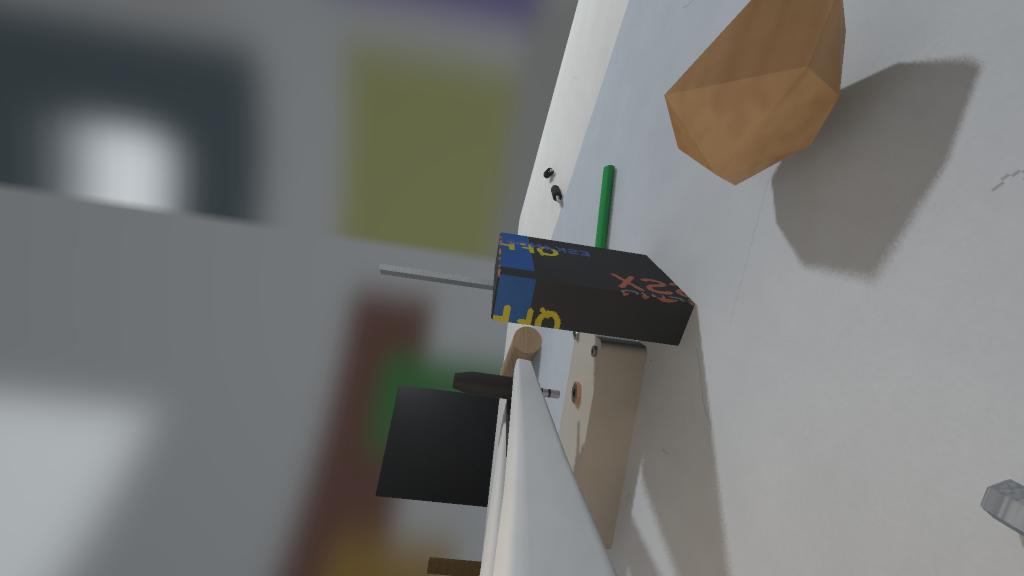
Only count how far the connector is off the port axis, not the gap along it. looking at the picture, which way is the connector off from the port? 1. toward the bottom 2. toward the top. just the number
1
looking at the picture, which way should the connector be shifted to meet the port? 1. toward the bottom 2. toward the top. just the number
2
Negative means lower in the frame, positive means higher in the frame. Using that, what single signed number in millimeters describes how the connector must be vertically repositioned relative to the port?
+1.6 mm
